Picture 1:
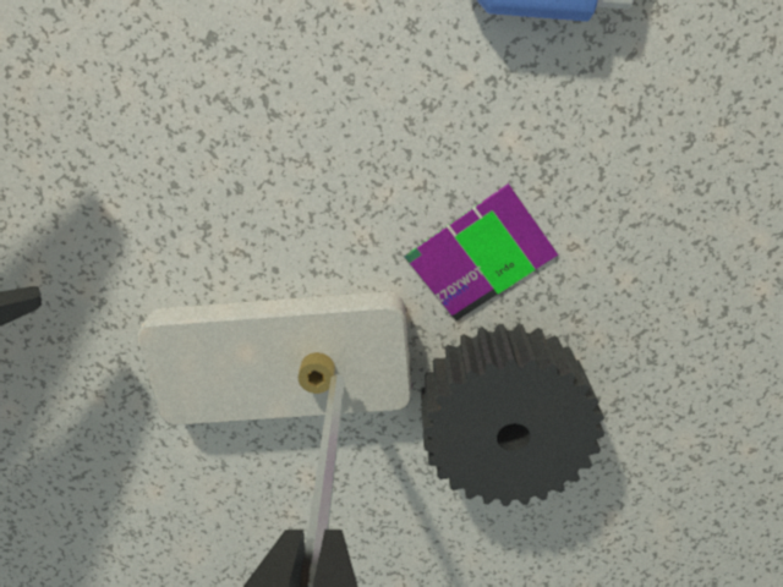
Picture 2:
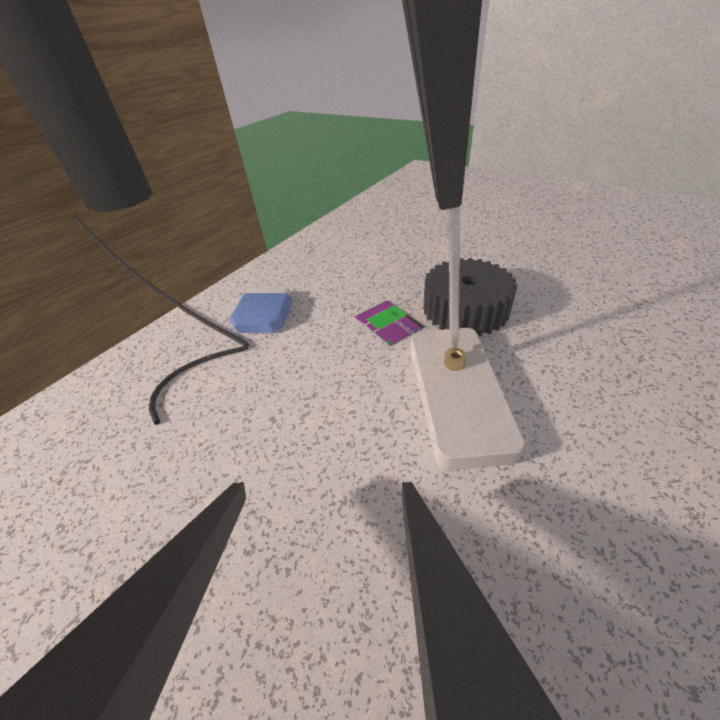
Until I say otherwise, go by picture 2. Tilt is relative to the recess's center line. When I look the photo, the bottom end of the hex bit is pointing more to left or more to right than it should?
right
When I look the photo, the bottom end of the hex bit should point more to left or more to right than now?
left
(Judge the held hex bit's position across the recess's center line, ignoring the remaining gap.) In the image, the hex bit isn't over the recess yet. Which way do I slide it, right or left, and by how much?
Right, 1 mm
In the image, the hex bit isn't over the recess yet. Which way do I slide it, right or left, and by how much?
Right, 1 mm
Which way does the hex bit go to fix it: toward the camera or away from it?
Toward the camera, 6 mm.
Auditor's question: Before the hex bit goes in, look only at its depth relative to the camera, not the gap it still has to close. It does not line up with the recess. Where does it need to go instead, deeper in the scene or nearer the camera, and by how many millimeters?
Nearer the camera, 6 mm
